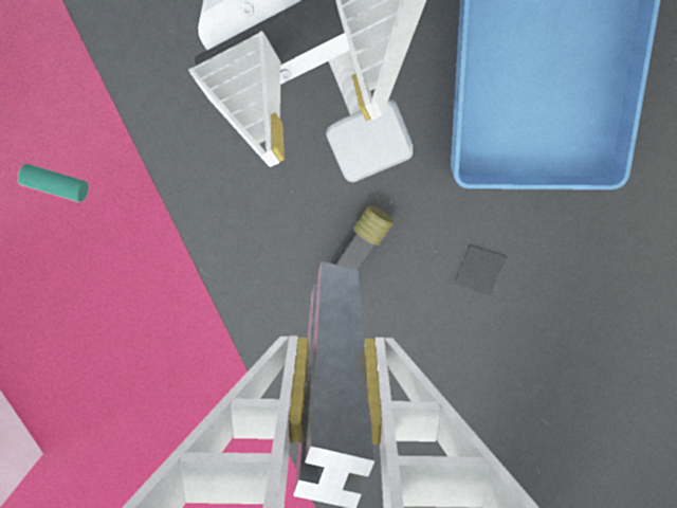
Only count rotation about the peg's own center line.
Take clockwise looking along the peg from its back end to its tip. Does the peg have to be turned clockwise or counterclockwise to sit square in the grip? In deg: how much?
counterclockwise, 15°
